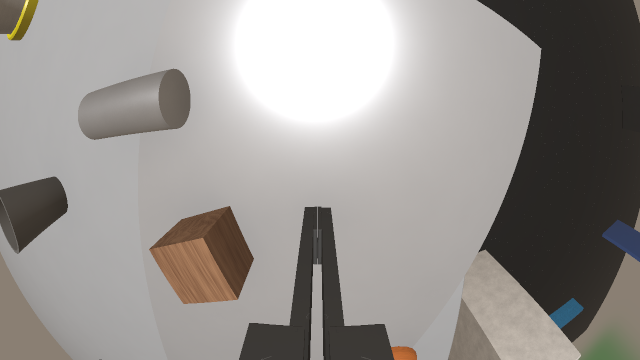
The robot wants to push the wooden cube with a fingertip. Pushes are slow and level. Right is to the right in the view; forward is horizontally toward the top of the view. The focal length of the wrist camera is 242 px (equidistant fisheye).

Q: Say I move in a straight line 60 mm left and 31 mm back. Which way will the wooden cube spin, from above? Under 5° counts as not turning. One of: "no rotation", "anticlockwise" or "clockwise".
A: clockwise

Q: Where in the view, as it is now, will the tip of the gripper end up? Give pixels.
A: (234, 259)
